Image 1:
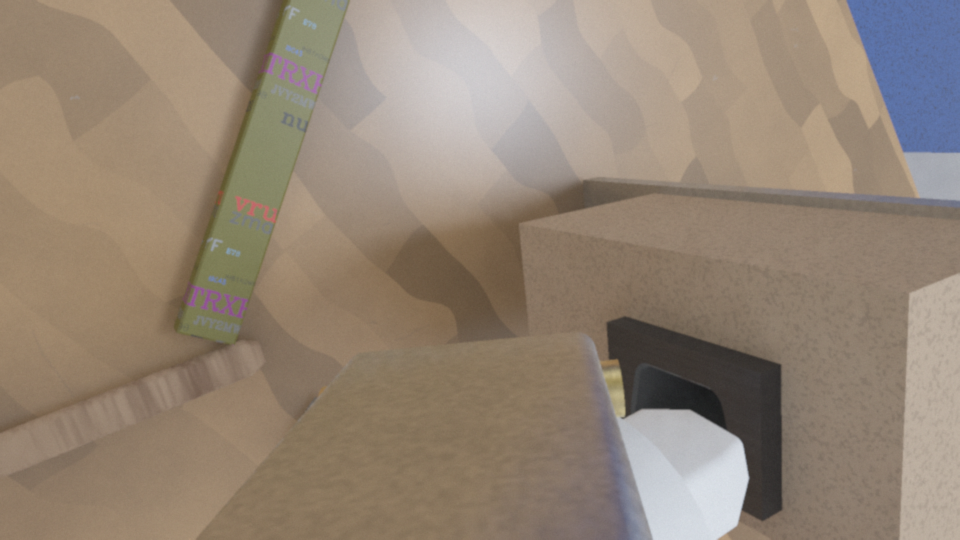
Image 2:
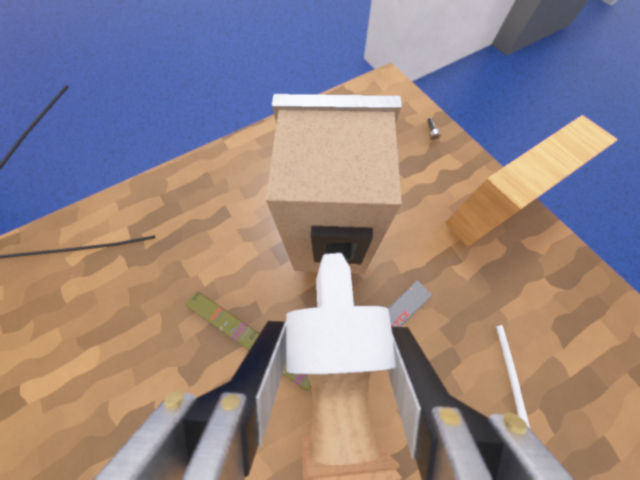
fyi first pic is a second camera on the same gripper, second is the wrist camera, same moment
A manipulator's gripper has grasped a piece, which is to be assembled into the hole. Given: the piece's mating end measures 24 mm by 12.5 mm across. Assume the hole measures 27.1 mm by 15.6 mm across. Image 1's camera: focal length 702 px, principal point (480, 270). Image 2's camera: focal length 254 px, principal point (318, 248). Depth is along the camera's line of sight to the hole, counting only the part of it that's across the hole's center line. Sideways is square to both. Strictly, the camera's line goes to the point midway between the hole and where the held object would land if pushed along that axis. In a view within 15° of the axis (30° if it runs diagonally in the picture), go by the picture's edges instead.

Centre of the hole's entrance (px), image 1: (676, 412)
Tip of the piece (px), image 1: (712, 442)
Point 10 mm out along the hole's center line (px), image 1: (640, 427)
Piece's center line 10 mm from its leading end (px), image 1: (671, 466)
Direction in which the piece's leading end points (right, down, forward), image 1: [0.84, -0.30, 0.45]
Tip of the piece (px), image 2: (330, 259)
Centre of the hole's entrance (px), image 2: (339, 252)
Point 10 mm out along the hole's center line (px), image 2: (339, 269)
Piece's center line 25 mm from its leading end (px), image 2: (334, 313)
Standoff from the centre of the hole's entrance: 10.9 mm
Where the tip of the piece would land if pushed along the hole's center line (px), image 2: (331, 237)
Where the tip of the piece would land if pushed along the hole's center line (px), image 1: (754, 422)
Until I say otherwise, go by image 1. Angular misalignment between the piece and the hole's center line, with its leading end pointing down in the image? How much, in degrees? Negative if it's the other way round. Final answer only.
-4
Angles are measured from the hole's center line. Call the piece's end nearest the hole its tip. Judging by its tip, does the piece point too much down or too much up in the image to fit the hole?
up
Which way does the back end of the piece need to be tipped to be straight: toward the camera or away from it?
The back end needs to be tipped toward the camera.
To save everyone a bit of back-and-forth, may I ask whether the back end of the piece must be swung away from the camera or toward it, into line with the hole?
Toward
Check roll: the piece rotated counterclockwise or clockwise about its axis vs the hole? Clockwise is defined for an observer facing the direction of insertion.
Clockwise
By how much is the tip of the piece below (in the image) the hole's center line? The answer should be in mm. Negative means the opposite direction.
+7.6
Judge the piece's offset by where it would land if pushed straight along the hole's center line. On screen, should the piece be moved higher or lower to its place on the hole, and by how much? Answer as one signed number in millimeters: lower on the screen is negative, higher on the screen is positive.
+7.6 mm
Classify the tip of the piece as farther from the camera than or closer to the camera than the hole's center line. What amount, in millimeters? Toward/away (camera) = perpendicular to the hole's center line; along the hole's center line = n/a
18.5 mm closer
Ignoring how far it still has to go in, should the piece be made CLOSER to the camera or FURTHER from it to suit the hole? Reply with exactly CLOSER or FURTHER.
FURTHER
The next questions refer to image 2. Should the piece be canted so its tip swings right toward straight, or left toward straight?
Right
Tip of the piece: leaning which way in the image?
Left
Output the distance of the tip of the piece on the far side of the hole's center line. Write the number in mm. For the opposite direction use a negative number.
-19.5
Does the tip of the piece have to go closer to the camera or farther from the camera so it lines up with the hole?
Farther
